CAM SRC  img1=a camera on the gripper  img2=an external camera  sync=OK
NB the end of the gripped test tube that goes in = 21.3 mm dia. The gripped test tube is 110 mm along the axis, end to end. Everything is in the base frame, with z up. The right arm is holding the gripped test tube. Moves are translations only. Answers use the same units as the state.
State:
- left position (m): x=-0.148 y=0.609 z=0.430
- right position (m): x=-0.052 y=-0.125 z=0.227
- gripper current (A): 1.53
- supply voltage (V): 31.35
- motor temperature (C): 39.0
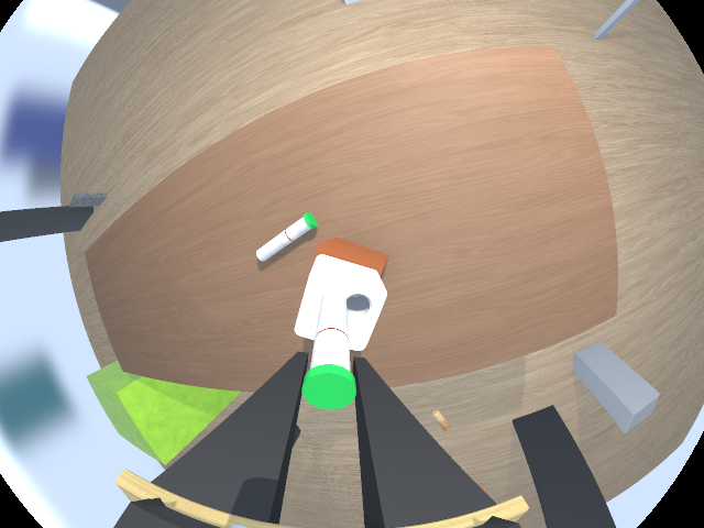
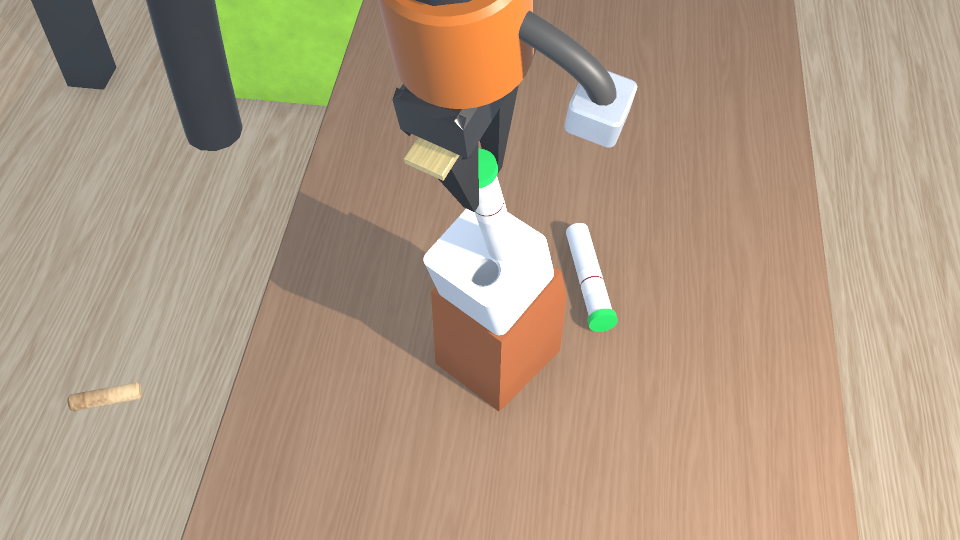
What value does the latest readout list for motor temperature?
39.0 C
